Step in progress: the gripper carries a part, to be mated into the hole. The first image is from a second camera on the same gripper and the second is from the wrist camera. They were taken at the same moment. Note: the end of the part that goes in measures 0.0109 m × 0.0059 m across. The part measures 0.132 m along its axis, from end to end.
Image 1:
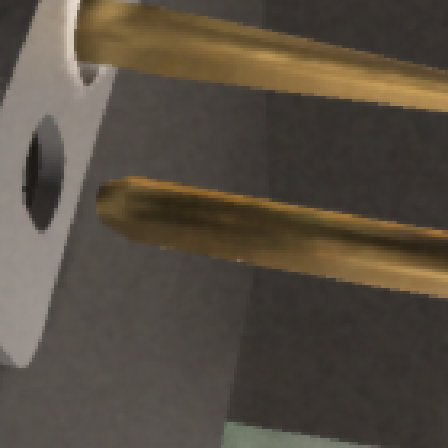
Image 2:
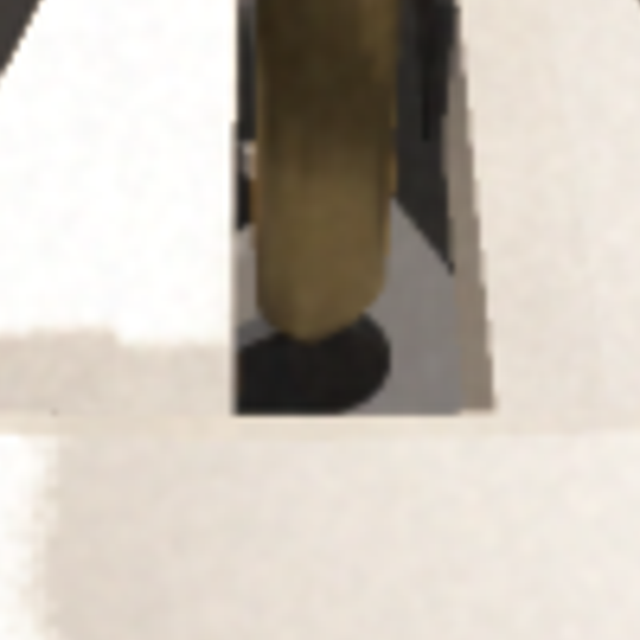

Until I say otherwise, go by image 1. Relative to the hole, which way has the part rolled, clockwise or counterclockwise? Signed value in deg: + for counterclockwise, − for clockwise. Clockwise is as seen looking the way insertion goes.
0
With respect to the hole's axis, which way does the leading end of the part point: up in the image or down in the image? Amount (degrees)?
0°
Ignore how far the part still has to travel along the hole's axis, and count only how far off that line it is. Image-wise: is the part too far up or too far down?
Too far down
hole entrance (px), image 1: (45, 174)
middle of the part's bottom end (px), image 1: (102, 203)
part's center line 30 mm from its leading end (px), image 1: (344, 247)
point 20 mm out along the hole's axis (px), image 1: (203, 203)
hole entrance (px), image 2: (290, 368)
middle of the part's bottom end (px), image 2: (321, 318)
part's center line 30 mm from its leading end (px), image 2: (324, 65)
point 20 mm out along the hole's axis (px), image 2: (289, 218)
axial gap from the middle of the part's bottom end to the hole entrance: 7.4 mm
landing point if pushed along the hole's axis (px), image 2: (320, 371)
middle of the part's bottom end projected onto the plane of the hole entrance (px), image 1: (45, 192)
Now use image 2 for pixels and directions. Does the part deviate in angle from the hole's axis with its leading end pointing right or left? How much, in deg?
0°
